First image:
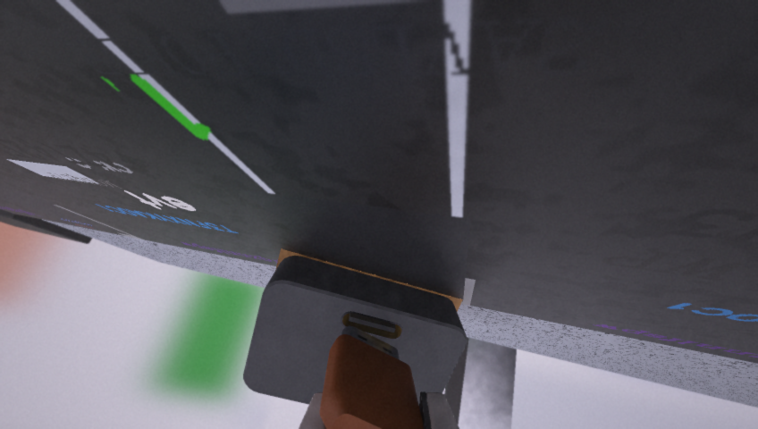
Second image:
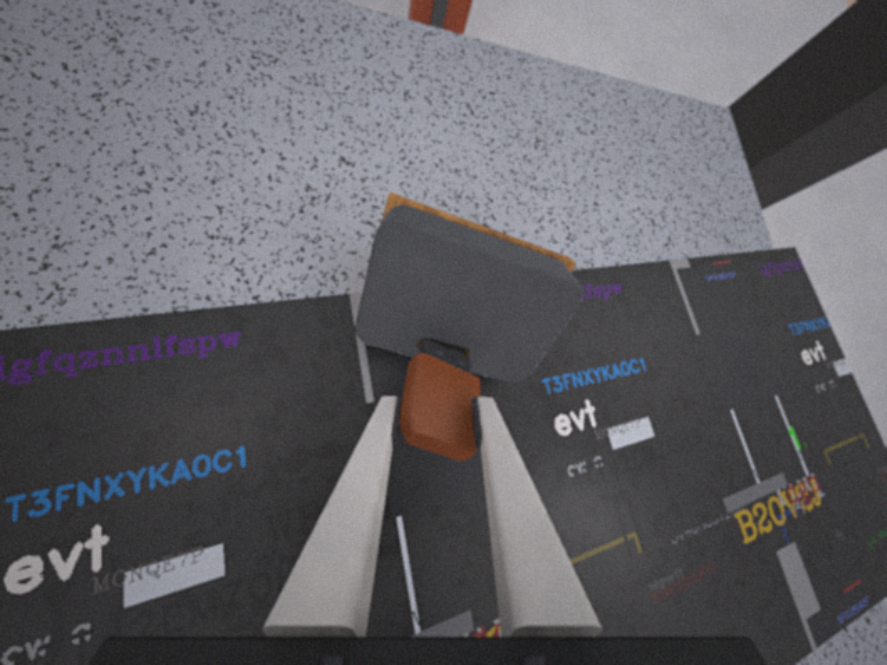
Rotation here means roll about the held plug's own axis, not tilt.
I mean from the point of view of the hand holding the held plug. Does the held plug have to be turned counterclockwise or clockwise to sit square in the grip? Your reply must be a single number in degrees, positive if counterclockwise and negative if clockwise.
30
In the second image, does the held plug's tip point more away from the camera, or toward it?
away
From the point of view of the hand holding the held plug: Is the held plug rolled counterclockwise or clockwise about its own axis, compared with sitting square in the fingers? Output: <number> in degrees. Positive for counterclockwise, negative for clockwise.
-30
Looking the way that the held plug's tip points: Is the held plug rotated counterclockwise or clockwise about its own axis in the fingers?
clockwise
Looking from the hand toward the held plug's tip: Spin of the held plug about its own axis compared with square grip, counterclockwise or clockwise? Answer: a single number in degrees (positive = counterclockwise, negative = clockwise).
-30
